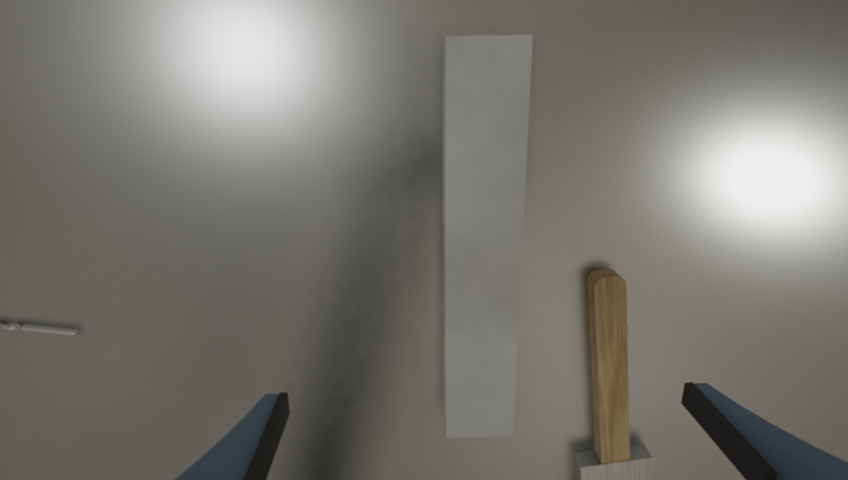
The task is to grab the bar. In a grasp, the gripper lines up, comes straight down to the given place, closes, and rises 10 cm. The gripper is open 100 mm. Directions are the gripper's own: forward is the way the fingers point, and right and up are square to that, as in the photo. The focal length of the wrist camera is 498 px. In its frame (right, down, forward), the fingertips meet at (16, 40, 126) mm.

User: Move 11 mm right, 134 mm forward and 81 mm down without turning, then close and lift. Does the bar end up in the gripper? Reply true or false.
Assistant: false
